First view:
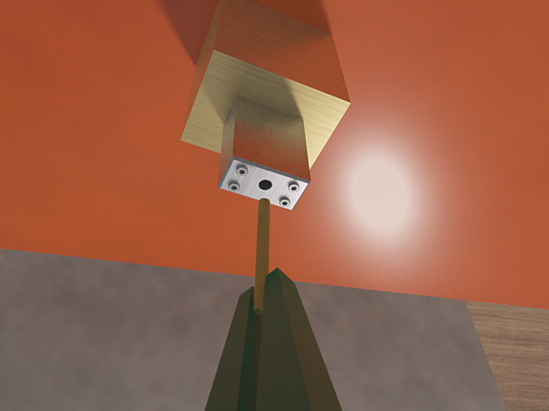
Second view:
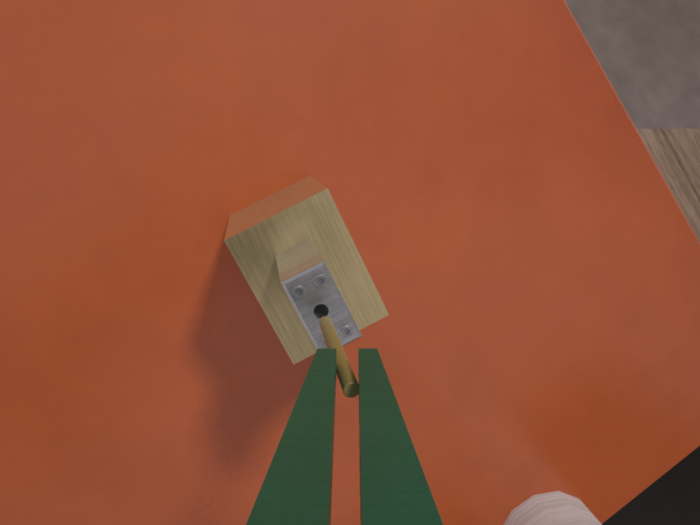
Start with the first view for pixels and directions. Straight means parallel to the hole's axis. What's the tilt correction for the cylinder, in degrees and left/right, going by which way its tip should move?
1.7° left
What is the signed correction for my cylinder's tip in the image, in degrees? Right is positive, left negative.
-1.7°
